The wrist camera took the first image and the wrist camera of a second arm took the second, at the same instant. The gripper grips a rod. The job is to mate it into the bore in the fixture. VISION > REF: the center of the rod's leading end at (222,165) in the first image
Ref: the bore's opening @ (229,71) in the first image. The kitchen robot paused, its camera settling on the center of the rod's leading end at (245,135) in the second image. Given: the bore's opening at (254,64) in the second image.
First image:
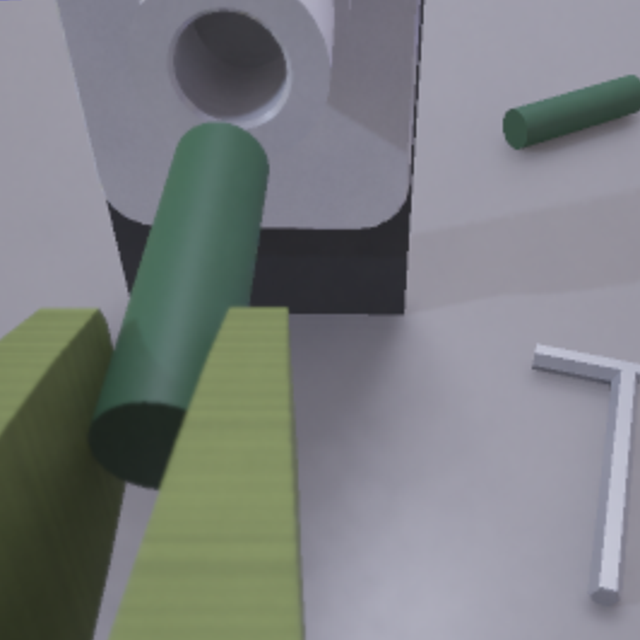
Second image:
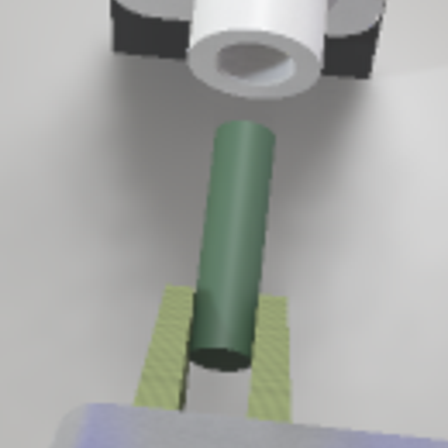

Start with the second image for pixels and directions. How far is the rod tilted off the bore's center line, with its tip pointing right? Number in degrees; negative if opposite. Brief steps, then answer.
Tip at (245,135)
30 mm back along its center line: (227,293)
If it were straight, that would be at (227,293)
The difference has a component of 0.0 px left
At about 6.01 px/mm, that's 0.0 / 6.01 = 0.0 mm
Its rear end leans asin(0.0 / 30) = 0° that way
So: 0
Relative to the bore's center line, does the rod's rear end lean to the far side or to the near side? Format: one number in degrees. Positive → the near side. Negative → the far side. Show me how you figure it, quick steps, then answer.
Tip at (245,135)
30 mm back along its center line: (227,293)
If it were straight, that would be at (227,293)
The difference has a component of 0.0 px to the near side
At about 2.36 px/mm, that's 0.0 / 2.36 = 0.0 mm
Its rear end leans asin(0.0 / 30) = 0° that way
So: 0
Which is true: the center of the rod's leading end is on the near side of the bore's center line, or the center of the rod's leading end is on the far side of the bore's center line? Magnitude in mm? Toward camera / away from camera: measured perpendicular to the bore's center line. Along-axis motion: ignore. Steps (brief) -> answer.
The second image: tip at (245,135), bore at (254,64)
The first image: tip at (222,165), bore at (229,71)
Let g be the gap along the axis, d the offset away from the second image's camera, and s the offset to the right in the second image
s ≈ -0.1 mm
In the second image it looks 12.5 mm out along the axis: 0.86 g + 0.51 d = 12.5
In the first image it looks 9.8 mm out along the axis: 0.44 g + 0.85 d - 0.28 s = 9.8
Solving: g = 11.1 mm, d = 5.7 mm
So: far side, 5.7 mm
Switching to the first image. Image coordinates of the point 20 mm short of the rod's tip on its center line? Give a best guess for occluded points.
(196,275)
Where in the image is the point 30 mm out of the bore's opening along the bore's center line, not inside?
(192,218)
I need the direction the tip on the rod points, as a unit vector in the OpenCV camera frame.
[0.00, -0.72, 0.69]
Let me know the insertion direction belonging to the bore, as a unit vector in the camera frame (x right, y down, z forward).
[0.00, -0.72, 0.69]
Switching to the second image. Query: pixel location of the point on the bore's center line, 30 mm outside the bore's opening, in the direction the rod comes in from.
(236,218)
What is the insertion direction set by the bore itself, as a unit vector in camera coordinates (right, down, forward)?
[0.12, -0.86, 0.49]
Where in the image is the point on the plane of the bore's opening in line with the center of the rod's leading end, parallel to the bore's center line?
(251,81)
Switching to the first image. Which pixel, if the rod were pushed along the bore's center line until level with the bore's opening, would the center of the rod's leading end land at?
(233,117)
